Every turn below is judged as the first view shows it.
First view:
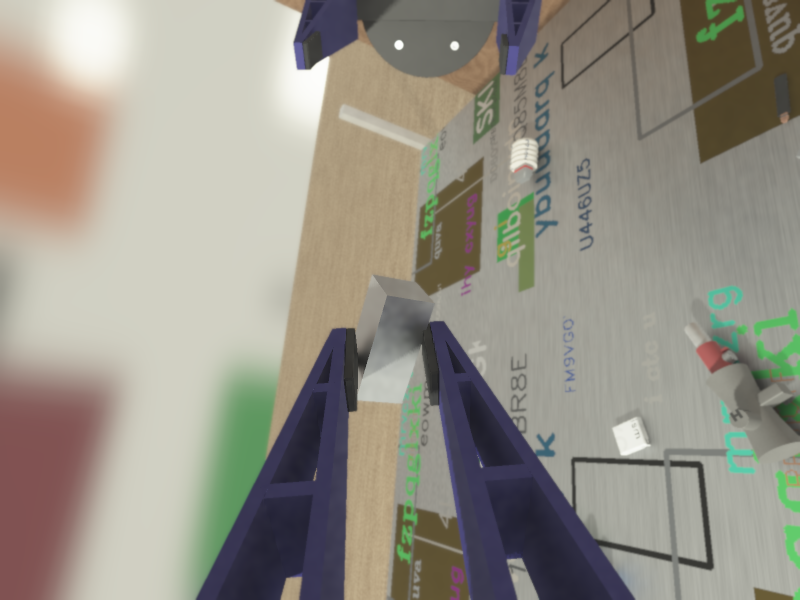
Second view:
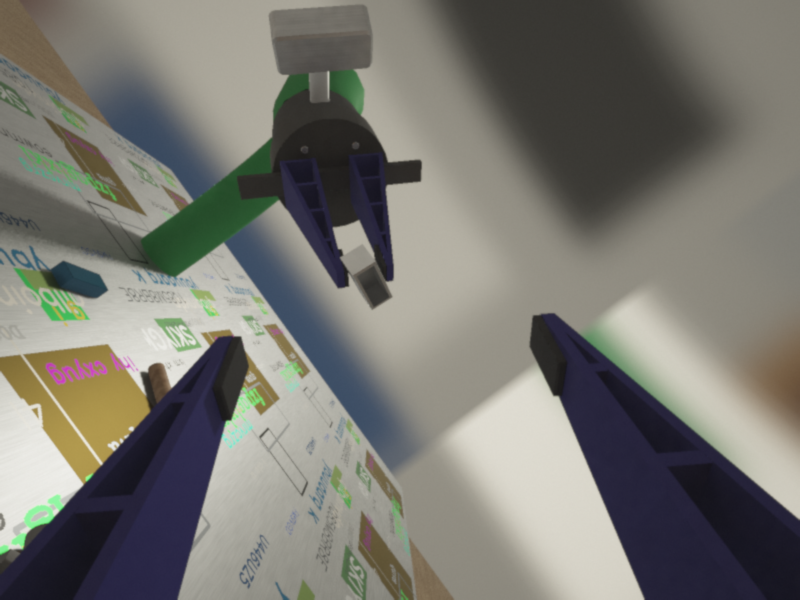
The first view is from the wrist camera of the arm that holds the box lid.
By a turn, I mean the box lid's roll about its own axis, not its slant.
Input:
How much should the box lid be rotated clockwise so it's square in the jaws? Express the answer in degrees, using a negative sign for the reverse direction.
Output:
-20
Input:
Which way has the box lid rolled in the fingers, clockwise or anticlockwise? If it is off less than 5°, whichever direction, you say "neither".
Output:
Clockwise
